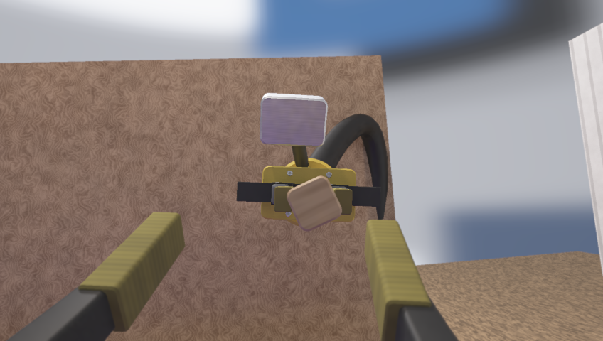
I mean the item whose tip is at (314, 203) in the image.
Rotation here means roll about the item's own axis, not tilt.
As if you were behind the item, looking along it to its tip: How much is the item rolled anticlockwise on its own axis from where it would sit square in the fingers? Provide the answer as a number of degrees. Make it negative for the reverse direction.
-27

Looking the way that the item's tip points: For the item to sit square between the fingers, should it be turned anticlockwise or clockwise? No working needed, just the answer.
Anticlockwise

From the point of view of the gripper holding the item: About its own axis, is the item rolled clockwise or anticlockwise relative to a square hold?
Clockwise

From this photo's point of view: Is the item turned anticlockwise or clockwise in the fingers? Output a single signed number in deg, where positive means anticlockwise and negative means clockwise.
+27
